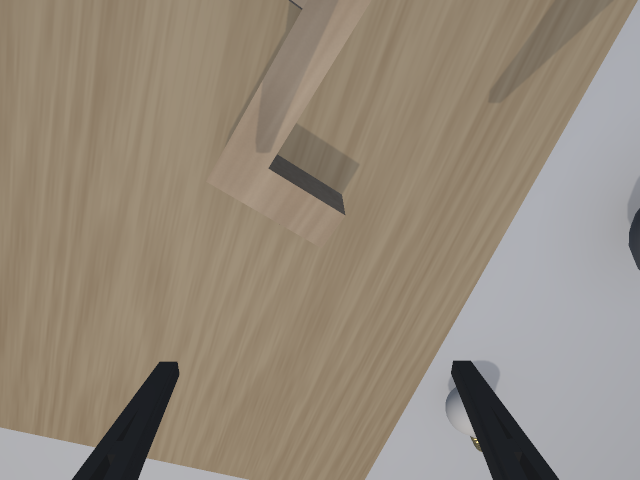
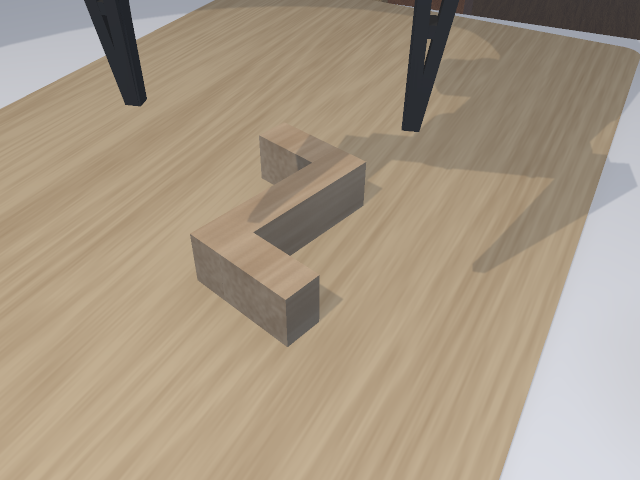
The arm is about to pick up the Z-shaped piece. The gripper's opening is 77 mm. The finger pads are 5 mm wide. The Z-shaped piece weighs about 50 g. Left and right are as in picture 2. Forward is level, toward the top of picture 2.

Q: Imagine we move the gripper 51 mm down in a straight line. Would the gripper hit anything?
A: No
